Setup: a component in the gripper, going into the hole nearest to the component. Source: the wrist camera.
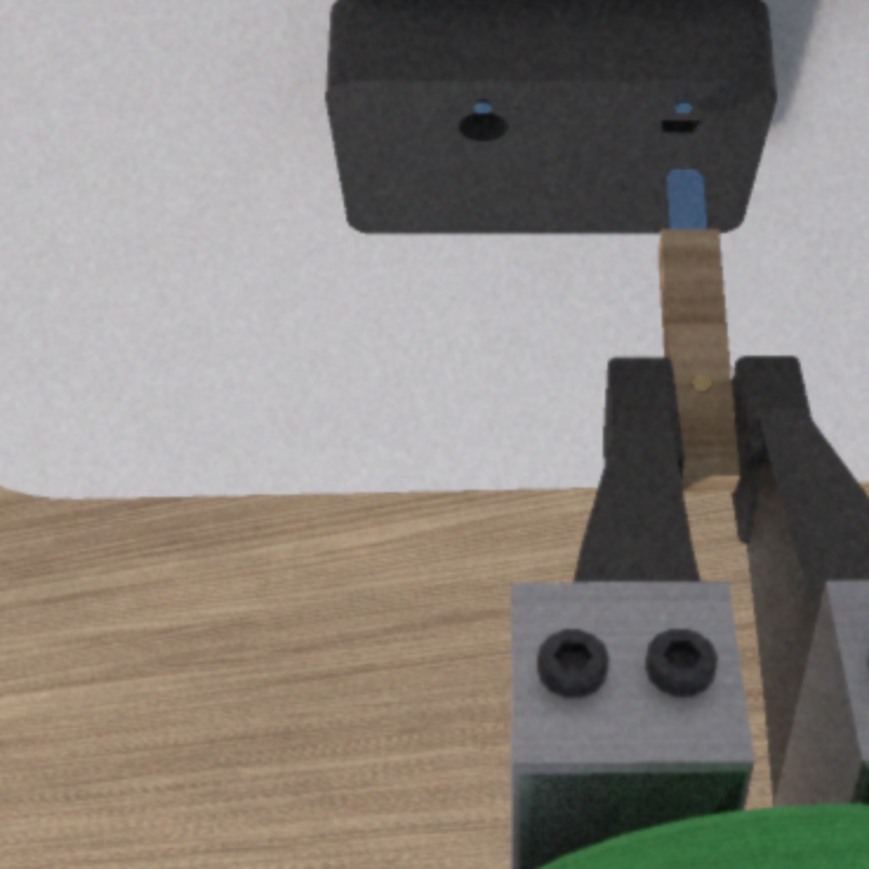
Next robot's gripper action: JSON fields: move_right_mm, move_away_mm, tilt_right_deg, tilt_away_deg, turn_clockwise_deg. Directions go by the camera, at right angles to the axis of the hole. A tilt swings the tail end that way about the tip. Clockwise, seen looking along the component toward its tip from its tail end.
{"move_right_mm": 0.0, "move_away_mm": 0.2, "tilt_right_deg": 0, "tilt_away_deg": 0, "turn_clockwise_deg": 0}

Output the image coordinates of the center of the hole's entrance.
x=679, y=126

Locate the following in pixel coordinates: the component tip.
x=683, y=173

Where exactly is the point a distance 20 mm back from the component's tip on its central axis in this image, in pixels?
x=694, y=324

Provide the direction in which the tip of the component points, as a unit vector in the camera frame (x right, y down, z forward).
[-0.02, -0.90, 0.43]

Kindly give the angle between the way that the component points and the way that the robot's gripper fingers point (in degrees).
21

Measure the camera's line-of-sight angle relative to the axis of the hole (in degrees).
55

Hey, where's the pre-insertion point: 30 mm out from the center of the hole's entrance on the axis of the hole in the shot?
x=695, y=352

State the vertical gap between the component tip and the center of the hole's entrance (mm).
6.7

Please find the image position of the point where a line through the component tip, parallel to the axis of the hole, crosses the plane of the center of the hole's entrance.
x=680, y=126

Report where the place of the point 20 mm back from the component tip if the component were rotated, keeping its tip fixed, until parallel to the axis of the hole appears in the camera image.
x=693, y=325
